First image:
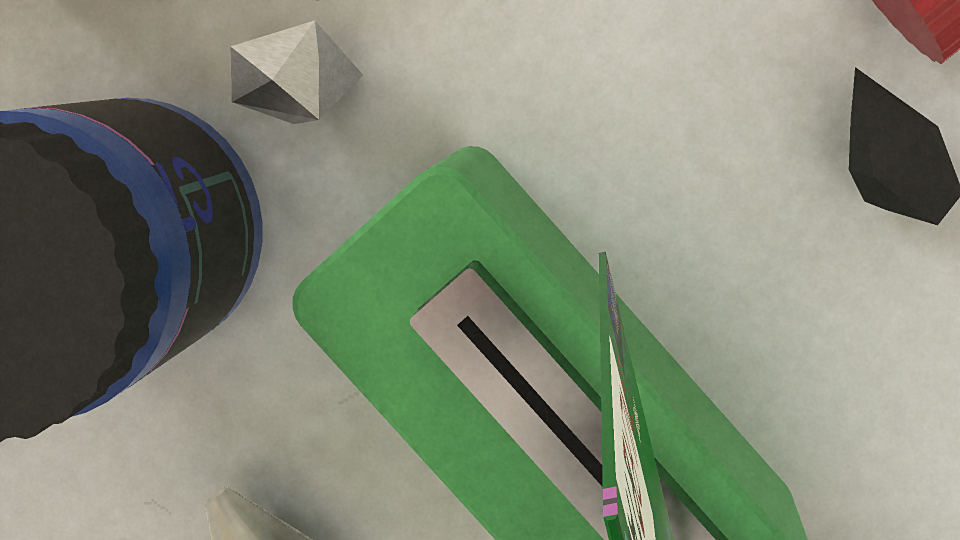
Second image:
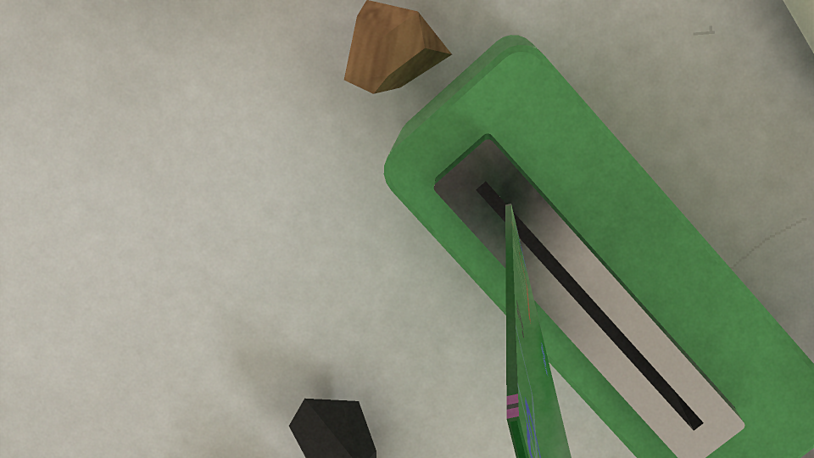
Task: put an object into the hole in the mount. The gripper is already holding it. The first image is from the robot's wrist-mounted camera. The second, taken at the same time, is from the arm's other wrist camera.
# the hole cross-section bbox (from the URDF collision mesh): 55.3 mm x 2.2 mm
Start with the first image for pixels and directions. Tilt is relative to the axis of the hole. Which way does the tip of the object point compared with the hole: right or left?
Left
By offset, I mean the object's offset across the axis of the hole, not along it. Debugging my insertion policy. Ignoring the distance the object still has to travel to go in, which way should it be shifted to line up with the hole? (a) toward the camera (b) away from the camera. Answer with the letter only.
b
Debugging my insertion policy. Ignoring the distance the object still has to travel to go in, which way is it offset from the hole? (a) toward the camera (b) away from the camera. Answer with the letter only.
a
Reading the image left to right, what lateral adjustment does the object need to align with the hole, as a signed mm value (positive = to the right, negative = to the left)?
-7.8 mm
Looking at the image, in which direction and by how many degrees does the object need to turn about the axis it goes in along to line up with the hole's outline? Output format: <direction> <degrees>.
counterclockwise 28
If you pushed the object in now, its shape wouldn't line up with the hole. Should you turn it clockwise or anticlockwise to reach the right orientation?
Turn it anticlockwise.
